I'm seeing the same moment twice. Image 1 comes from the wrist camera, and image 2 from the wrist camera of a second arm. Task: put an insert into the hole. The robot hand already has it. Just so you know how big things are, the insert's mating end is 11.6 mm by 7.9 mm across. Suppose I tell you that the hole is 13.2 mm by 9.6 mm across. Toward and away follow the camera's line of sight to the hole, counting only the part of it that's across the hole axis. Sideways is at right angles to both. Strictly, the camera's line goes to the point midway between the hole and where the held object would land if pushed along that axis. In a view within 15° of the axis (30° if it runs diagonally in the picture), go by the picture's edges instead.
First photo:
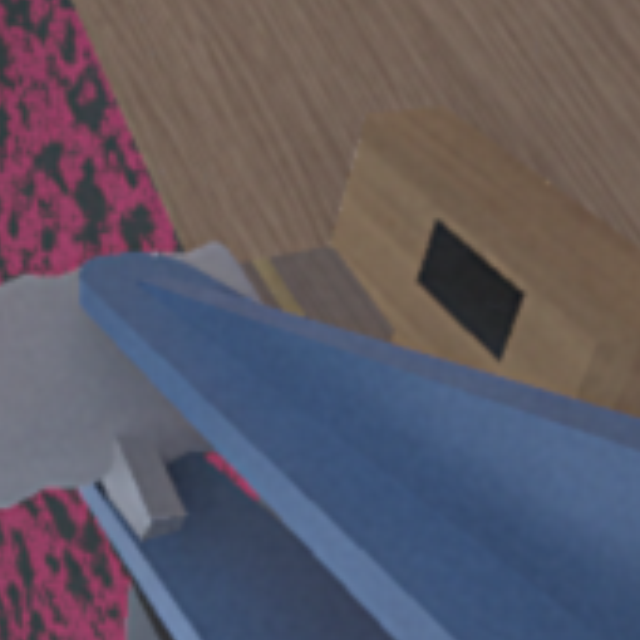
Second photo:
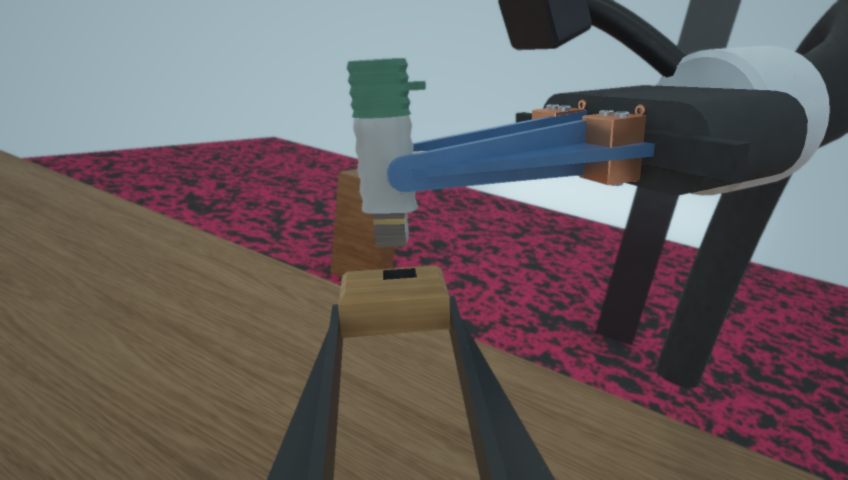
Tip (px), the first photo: [353, 310]
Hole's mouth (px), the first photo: [467, 287]
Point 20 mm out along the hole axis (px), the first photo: [326, 314]
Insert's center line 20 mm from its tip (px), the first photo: [197, 343]
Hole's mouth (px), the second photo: [399, 273]
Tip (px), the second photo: [392, 242]
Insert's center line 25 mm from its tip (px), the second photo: [387, 179]
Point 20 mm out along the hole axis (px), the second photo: [396, 226]
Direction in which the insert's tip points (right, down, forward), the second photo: [0.06, 0.92, 0.38]
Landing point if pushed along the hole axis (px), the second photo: [395, 276]
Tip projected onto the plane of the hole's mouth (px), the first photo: [449, 291]
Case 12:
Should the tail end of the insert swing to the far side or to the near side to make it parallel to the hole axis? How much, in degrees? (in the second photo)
Far side, 2.3 deg
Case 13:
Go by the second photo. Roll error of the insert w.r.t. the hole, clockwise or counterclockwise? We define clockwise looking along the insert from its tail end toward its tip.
Clockwise
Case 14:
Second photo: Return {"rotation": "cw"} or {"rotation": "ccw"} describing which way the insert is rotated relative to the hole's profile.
{"rotation": "cw"}
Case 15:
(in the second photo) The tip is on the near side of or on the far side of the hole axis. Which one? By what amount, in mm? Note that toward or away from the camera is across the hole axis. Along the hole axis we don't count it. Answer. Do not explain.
Near side, 2.3 mm
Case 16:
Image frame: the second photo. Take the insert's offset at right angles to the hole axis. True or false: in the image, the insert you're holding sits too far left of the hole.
True
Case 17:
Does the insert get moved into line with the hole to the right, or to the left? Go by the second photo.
right
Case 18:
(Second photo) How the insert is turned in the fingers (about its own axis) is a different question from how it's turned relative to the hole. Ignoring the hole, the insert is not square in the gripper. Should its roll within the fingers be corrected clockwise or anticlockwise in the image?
Anticlockwise
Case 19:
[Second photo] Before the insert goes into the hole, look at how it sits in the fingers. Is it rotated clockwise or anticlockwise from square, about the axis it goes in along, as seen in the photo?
It's rotated clockwise from square.
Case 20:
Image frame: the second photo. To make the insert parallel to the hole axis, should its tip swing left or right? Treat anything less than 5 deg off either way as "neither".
neither
